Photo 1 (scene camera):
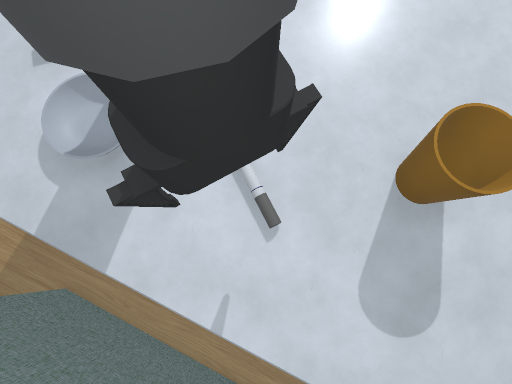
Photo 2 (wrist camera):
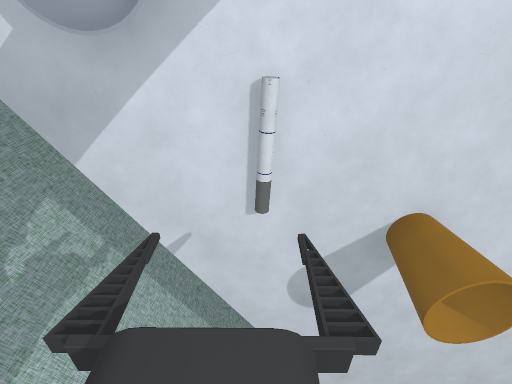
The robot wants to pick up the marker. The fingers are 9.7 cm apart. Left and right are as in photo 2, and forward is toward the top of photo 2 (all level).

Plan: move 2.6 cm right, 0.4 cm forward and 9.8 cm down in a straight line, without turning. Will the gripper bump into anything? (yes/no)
no
